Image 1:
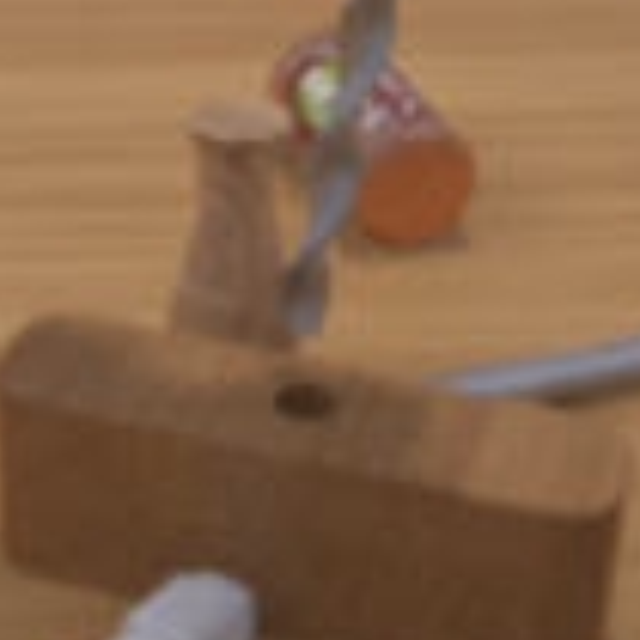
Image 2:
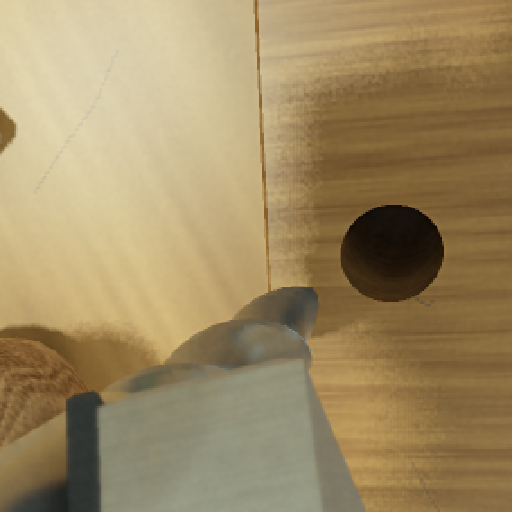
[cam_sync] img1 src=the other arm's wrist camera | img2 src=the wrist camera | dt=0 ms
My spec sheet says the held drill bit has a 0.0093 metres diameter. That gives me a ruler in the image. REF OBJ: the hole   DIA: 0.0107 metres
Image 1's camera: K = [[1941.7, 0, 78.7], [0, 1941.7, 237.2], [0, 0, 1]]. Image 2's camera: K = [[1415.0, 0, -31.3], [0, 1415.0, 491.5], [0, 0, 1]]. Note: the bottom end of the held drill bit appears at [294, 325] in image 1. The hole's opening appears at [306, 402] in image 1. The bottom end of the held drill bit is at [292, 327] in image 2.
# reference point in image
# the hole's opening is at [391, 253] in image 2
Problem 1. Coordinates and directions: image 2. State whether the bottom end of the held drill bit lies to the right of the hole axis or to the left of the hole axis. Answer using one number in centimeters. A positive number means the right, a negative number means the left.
-0.79
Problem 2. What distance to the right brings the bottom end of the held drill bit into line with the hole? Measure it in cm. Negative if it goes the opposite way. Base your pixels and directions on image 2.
0.79
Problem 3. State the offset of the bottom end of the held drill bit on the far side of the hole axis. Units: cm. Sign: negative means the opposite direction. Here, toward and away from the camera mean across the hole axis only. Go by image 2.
0.81
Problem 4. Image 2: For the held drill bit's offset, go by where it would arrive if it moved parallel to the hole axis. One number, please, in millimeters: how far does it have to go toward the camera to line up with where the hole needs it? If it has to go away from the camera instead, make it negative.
+8.1 mm
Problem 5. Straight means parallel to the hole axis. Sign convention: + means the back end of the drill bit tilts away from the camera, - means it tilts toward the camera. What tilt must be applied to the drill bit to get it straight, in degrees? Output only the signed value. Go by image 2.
+7
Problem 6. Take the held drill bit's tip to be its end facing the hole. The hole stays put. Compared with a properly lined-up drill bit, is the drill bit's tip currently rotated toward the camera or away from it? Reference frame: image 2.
The tip is rotated 7° away from the camera.
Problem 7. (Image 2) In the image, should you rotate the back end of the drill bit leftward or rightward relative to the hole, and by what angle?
Rightward, 7°
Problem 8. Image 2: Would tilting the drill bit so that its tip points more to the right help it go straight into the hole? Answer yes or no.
no
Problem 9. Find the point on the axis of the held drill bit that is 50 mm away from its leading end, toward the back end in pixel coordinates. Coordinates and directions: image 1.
[361, 44]
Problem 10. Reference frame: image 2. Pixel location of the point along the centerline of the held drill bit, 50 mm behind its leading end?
[161, 425]
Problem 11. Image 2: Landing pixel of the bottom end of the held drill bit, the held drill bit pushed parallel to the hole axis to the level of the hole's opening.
[299, 306]
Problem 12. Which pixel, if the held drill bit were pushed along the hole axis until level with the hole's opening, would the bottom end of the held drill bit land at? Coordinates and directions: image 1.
[292, 365]
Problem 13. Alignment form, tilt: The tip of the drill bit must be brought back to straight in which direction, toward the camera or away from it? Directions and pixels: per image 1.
The tip must be brought back 3° away from the camera.
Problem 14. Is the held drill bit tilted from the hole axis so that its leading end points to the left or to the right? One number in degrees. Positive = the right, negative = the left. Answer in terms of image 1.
-9
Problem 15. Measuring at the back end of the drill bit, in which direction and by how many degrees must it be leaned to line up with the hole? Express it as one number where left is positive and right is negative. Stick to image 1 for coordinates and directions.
+9°
